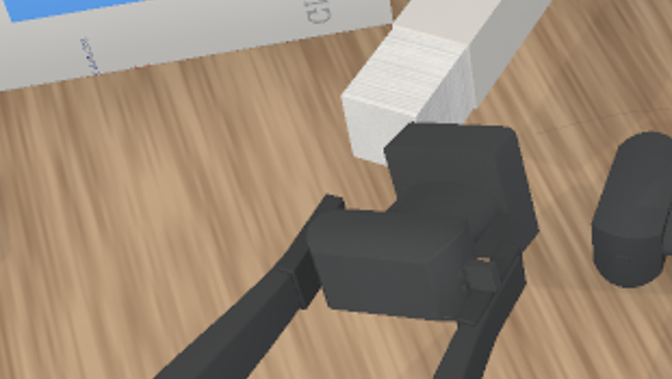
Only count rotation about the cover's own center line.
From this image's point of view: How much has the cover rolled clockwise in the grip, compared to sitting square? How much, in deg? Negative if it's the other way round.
-12
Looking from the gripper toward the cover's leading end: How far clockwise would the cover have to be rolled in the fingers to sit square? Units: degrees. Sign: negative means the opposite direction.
12
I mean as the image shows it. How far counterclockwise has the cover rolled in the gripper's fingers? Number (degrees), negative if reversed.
12
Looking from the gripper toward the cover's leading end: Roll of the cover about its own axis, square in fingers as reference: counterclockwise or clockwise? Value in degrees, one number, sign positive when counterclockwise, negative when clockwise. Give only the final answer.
12
